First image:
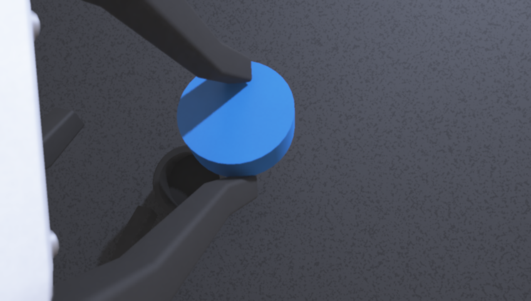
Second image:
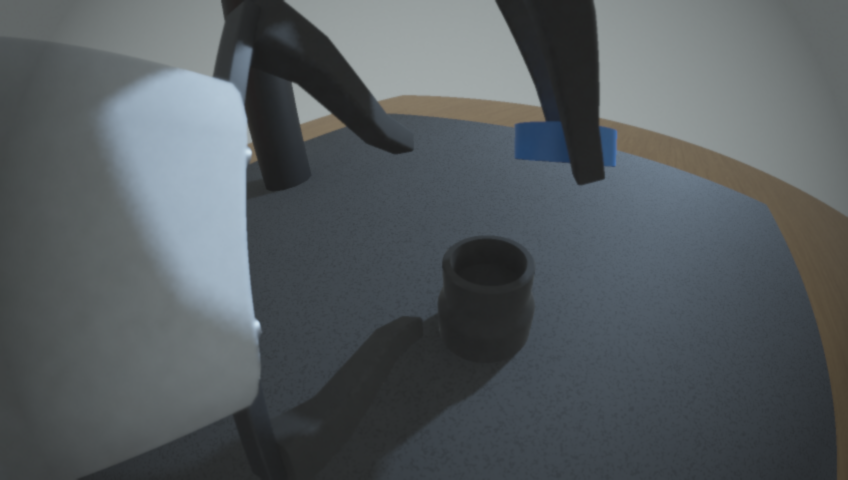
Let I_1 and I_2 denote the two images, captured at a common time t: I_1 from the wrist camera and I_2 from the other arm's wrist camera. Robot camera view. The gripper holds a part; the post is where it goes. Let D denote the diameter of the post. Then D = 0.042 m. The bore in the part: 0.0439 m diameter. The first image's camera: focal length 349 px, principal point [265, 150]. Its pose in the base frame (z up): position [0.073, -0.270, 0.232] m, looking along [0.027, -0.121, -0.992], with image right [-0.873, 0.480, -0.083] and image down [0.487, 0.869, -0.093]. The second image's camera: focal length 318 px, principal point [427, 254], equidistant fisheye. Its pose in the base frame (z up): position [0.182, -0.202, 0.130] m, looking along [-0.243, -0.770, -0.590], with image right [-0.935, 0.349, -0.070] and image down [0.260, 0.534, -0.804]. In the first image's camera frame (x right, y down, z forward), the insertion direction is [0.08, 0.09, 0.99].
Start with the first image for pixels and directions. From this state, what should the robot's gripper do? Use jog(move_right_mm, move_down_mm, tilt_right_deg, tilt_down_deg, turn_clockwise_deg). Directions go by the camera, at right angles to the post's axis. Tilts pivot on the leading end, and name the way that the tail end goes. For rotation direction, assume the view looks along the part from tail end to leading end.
jog(-34.3, 24.1, 0, 18, 0)
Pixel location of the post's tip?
[189, 182]
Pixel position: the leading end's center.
[240, 127]
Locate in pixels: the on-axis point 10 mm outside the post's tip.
[183, 182]
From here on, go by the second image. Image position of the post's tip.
[489, 260]
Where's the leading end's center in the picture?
[565, 161]
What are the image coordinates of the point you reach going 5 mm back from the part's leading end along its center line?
[565, 150]
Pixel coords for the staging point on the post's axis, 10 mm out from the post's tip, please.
[490, 241]
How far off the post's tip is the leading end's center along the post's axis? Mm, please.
38.4 mm
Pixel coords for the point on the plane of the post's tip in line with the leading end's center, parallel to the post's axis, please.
[554, 233]
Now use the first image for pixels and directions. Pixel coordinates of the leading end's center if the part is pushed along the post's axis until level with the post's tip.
[251, 138]
